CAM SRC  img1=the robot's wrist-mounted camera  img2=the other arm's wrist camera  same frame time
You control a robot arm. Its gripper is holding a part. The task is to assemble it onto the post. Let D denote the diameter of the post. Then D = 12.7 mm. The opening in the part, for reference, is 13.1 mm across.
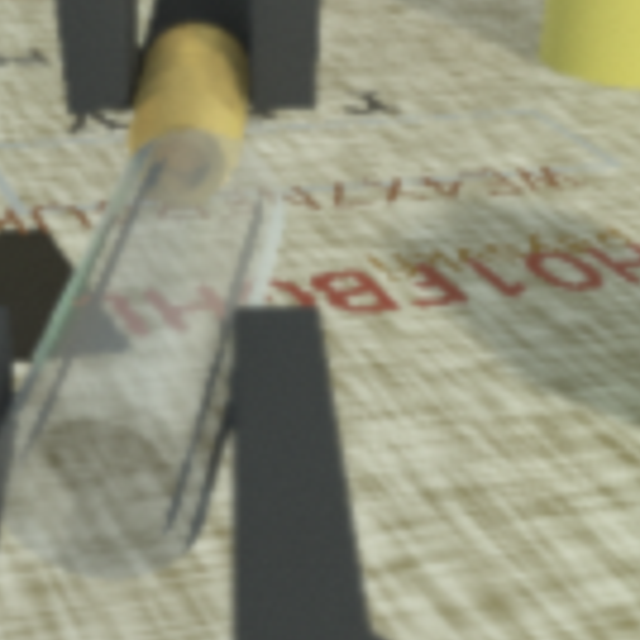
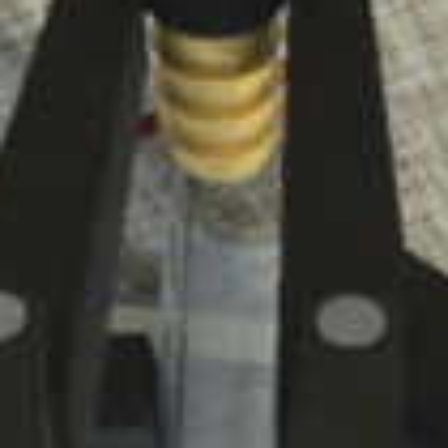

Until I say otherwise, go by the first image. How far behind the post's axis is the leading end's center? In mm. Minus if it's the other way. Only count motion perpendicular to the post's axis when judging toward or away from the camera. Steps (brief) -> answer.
The first image: leading end at (199, 208), post at (180, 166)
The second image: leading end at (249, 177), post at (222, 143)
Let g be the gap along the axis, d the offset away from the first image's camera, and s the offset to the right in the first image
s ≈ 2.8 mm
In the first image it looks 3.9 mm out along the axis: 0.46 g + 0.89 d - 0.01 s = 3.9
In the second image it looks 3.8 mm out along the axis: 0.62 g - 0.78 d - 0.09 s = 3.8
Solving: g = 7.3 mm, d = 0.6 mm
So: 0.6
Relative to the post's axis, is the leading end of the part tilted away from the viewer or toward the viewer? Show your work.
If it were straight, the part would be seen about 28° from end-on
It's seen about 27° from end-on
Its rear end leans 28 - 27 = 1° toward the viewer, so its leading end points away from the viewer
So: away
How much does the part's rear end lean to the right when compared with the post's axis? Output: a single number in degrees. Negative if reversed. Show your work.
Leading end at (199, 208)
50 mm back along its center line: (100, 481)
If it were straight, that would be at (152, 505)
The difference has a component of 55.3 px to the left
At about 12.6 px/mm, that's 55.3 / 12.6 = 4.4 mm
Its rear end leans asin(4.4 / 50) = 5° that way, so its leading end points to the right
So: -5
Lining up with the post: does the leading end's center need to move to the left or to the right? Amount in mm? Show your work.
Leading end at (199, 208), post at (180, 166)
Gap along the axis ≈ 7.4 mm
Pushed straight on, it lands at (205, 175)
Its miss has a component of 26.2 px to the right
Scale that way ≈ 9.35 px/mm
Offset = 26.2 / 9.35 = 2.8 mm
So: 2.8 mm left
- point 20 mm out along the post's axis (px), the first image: (162, 259)
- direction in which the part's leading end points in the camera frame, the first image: [0.16, -0.51, 0.84]
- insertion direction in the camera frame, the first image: [0.08, -0.55, 0.83]
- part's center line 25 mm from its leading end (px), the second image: (235, 310)
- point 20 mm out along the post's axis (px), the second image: (227, 252)
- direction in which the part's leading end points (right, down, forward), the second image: [0.08, -0.71, -0.70]
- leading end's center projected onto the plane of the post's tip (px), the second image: (247, 135)
